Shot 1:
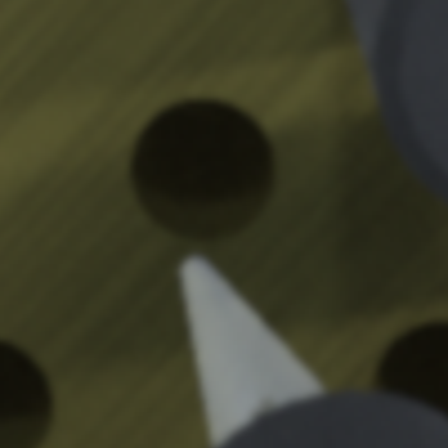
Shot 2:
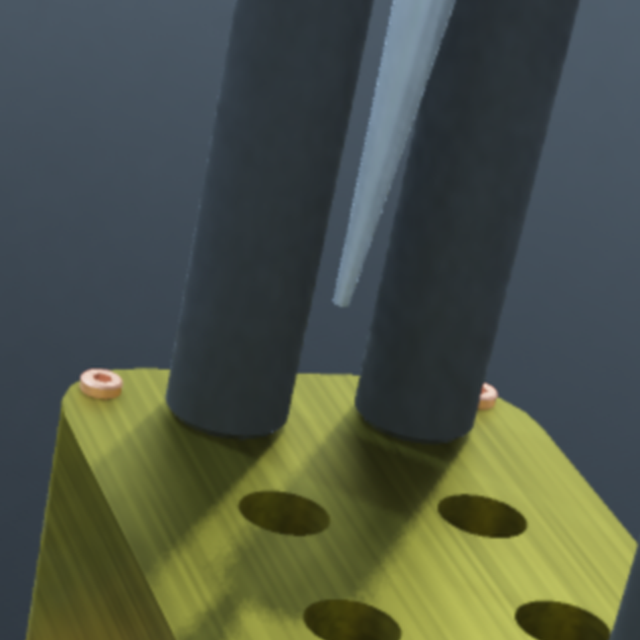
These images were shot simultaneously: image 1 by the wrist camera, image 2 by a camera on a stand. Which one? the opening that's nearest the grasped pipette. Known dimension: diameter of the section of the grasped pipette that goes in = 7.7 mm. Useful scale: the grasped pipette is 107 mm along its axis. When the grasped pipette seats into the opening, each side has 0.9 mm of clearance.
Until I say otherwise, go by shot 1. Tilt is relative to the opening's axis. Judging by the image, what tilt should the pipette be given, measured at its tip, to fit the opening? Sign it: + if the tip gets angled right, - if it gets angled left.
8°
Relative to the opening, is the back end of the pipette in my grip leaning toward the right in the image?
Yes
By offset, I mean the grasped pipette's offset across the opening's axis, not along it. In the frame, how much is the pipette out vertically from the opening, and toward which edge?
1.3 mm, toward the bottom edge
